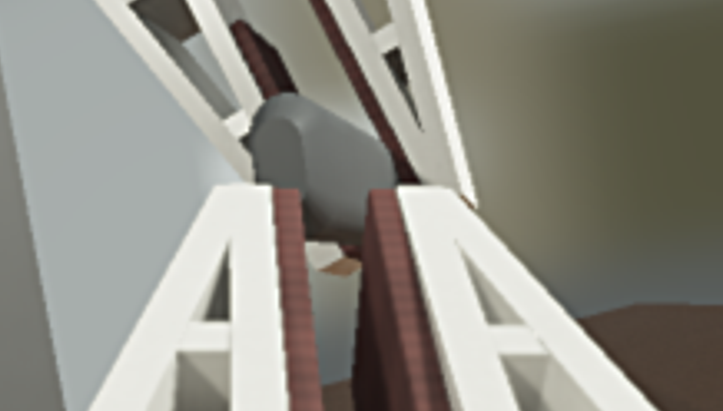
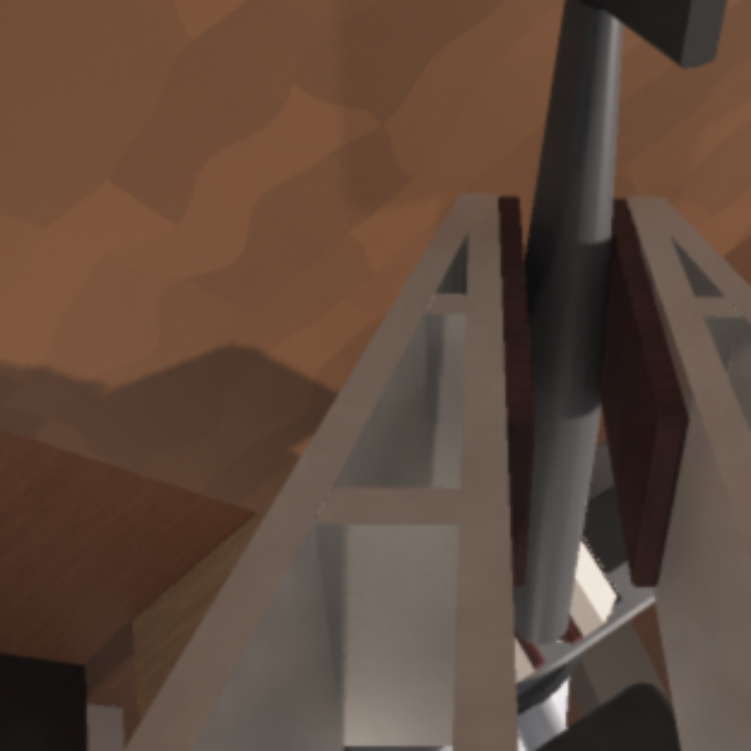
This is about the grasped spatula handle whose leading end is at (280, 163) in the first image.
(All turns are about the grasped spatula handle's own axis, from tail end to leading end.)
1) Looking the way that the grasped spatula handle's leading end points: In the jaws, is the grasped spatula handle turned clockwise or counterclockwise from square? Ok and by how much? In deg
Counterclockwise, 20°
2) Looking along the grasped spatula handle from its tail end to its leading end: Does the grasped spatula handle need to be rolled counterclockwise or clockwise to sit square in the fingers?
Clockwise
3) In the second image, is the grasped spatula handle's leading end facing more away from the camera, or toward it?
Away
